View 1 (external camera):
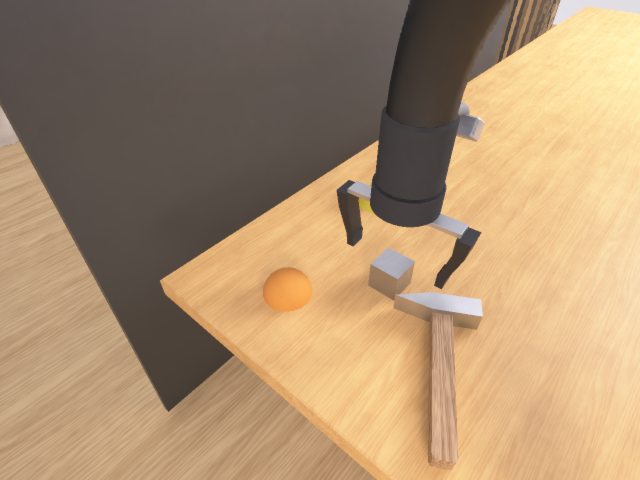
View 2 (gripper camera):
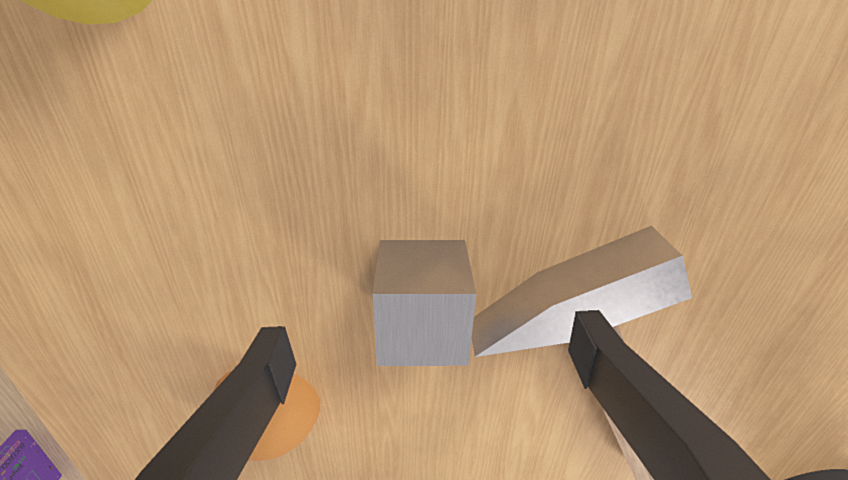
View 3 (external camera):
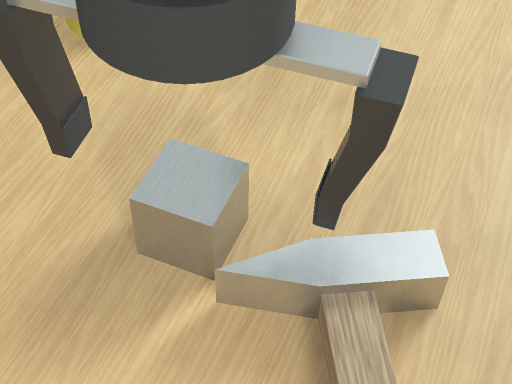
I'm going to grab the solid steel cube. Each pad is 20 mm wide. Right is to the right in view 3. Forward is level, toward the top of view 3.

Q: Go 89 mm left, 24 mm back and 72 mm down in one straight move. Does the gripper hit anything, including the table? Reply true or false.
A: true
